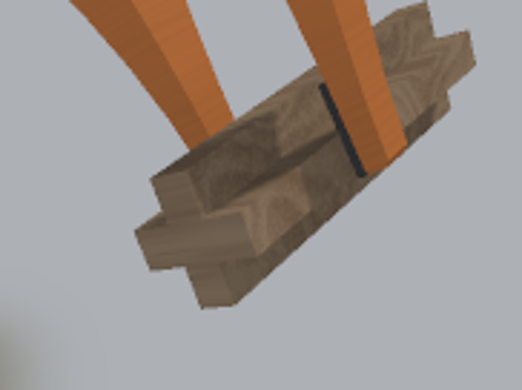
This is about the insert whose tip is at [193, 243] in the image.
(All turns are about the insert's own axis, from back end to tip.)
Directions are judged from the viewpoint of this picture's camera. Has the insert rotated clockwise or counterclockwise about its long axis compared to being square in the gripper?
clockwise
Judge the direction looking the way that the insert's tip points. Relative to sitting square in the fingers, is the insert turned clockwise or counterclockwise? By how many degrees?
9 deg counterclockwise
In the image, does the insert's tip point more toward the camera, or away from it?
toward
